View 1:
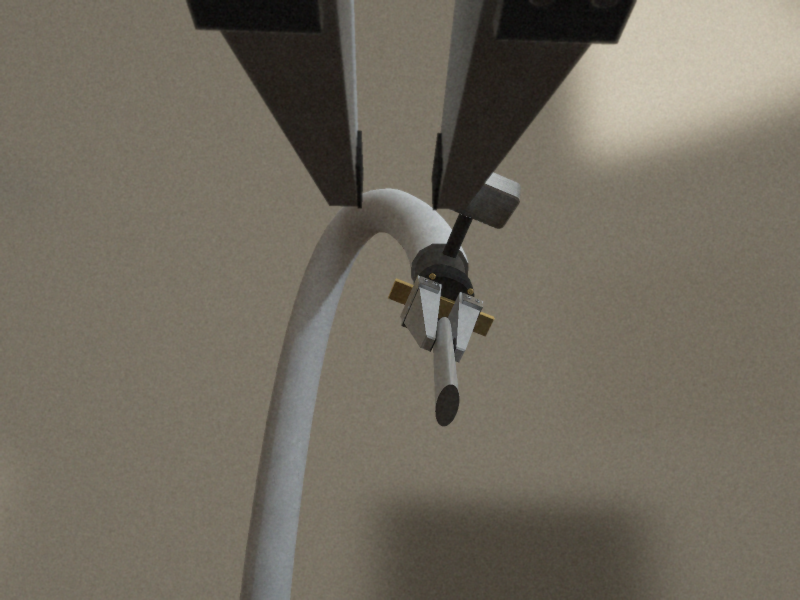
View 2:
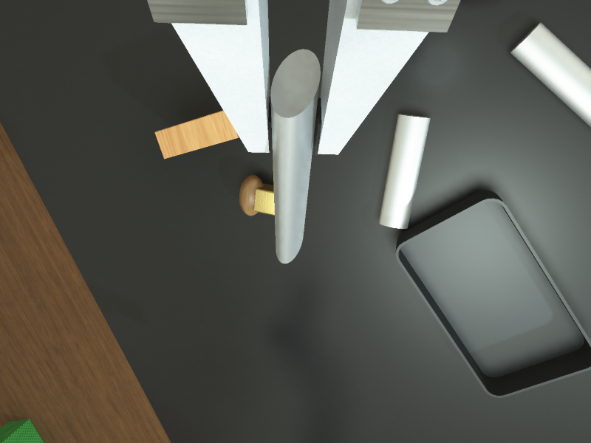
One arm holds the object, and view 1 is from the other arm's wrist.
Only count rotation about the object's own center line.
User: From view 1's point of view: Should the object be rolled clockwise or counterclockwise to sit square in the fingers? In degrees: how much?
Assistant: clockwise, 13 degrees
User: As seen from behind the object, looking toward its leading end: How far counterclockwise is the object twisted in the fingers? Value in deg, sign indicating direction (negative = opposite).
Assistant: -13
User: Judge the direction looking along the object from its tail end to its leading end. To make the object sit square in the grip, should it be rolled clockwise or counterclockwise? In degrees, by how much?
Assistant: counterclockwise, 13 degrees
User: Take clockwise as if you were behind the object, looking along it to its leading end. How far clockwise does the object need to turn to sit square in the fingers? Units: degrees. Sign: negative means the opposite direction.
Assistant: -13
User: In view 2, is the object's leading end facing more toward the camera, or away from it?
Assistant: away
